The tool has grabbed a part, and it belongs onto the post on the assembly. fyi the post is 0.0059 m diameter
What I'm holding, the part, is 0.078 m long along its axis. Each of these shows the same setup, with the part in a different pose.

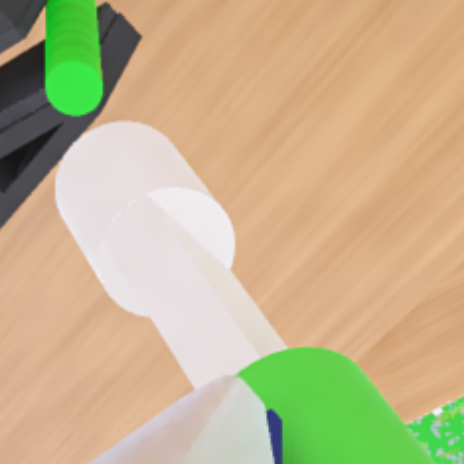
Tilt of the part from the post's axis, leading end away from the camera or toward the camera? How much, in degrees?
Toward, 1°
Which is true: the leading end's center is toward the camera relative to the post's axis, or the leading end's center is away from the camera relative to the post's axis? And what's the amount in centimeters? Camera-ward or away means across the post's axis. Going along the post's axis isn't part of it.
Toward, 0.11 cm
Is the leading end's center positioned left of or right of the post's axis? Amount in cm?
Right, 0.37 cm
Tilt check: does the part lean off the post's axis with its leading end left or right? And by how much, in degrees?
Left, 14°
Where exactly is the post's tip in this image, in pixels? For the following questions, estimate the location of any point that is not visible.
[74, 88]
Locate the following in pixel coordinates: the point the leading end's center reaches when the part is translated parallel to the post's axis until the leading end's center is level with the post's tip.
[109, 78]
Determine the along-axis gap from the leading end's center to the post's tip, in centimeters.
2.55 cm

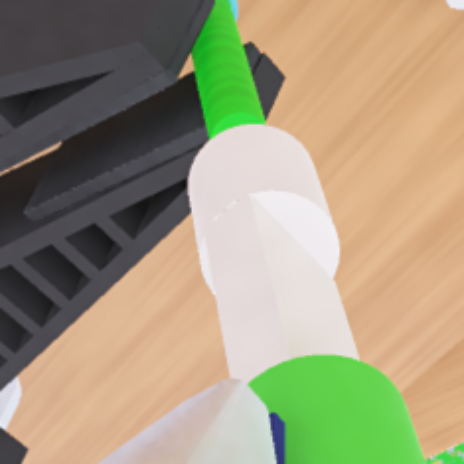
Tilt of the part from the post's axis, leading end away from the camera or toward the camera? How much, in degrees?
0°
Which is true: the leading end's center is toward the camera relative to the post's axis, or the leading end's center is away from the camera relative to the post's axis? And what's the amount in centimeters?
0.00 cm
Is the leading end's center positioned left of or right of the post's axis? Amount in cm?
Right, 0.01 cm
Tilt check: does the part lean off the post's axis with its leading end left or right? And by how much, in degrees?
0°
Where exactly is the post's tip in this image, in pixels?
[240, 141]
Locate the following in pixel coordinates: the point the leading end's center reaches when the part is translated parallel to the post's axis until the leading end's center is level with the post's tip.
[241, 140]
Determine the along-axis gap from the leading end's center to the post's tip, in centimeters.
0.99 cm

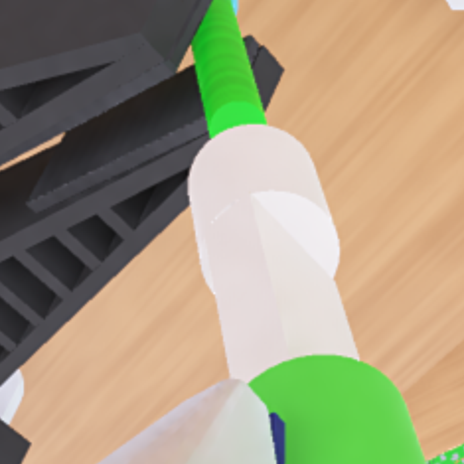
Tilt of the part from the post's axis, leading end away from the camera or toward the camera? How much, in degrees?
0°
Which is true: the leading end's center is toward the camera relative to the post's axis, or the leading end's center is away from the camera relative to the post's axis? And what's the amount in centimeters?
0.00 cm
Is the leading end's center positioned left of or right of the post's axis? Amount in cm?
0.00 cm
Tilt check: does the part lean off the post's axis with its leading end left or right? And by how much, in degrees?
0°
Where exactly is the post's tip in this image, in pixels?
[238, 129]
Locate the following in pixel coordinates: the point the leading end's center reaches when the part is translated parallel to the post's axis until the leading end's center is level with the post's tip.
[238, 129]
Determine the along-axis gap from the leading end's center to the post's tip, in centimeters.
1.28 cm

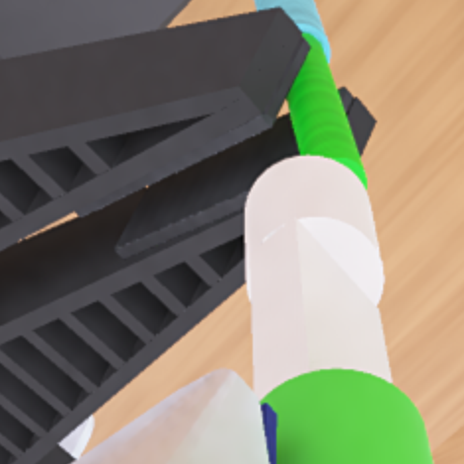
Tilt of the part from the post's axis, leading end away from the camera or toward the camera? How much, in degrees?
Away, 3°
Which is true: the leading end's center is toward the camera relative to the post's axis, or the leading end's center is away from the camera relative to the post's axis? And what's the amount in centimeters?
Toward, 0.18 cm
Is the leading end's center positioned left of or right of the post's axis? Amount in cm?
Left, 0.37 cm
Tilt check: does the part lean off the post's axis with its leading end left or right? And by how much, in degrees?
Right, 3°
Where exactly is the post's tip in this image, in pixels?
[338, 185]
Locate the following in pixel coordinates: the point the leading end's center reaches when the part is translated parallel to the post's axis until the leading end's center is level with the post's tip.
[299, 179]
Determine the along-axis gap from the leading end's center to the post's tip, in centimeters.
0.81 cm

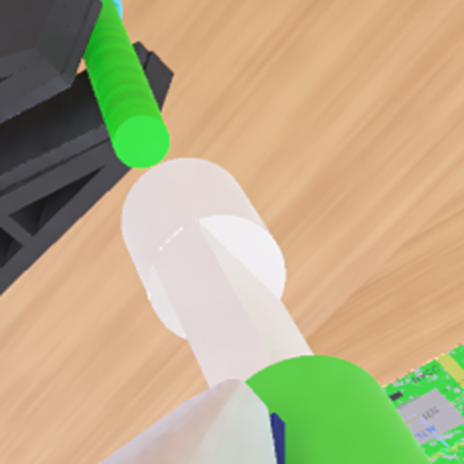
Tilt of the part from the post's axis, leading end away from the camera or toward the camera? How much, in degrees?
Away, 5°
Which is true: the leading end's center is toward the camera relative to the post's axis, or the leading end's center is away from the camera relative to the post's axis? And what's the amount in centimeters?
Toward, 0.04 cm
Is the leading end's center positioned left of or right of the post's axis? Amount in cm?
Right, 0.12 cm
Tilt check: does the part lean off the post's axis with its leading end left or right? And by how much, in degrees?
Left, 3°
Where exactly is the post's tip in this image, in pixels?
[142, 142]
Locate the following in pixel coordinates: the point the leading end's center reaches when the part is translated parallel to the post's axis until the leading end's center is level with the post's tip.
[151, 135]
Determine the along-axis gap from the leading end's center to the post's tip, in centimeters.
1.84 cm

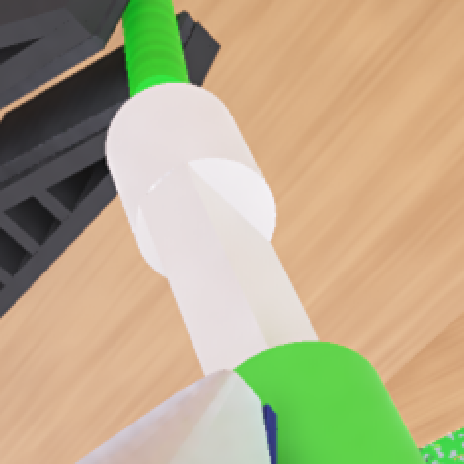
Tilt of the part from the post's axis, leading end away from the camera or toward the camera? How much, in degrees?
Toward, 5°
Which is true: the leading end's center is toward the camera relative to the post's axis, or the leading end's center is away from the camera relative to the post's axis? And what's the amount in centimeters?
Toward, 0.12 cm
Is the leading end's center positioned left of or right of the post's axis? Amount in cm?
Right, 0.03 cm
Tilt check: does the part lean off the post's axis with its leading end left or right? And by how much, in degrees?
Left, 8°
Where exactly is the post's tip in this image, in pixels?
[162, 104]
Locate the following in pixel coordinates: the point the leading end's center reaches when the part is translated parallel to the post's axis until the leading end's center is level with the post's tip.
[162, 91]
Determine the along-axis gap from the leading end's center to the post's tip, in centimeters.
1.23 cm

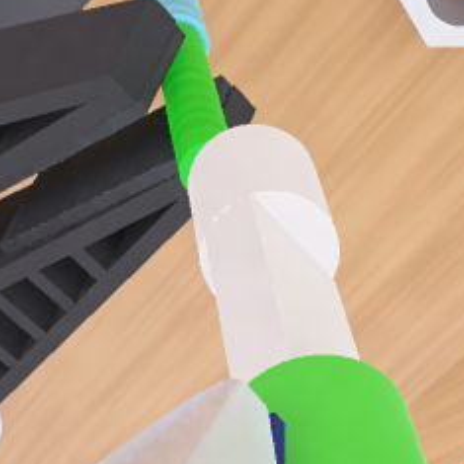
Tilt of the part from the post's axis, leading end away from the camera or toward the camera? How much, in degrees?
Toward, 1°
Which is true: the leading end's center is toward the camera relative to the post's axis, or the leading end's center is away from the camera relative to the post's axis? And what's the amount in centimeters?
Toward, 0.20 cm
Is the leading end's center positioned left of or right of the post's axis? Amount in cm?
Right, 0.37 cm
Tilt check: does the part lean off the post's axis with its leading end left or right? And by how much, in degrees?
Right, 1°
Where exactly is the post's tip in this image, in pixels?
[208, 170]
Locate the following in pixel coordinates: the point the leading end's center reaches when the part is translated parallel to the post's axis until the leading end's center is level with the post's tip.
[240, 142]
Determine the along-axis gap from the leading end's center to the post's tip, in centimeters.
1.01 cm

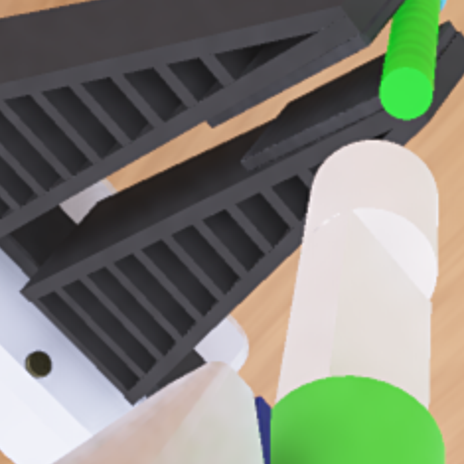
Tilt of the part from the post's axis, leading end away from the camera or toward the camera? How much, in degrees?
Toward, 2°
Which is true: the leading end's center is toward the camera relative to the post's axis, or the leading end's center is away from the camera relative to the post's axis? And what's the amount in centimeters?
Toward, 0.02 cm
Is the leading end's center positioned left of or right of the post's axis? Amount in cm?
Left, 0.17 cm
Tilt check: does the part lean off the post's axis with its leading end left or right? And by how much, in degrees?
Left, 1°
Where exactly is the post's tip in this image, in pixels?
[406, 93]
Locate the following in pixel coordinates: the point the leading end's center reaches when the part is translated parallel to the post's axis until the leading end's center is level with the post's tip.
[391, 89]
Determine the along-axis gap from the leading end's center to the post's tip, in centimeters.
2.94 cm
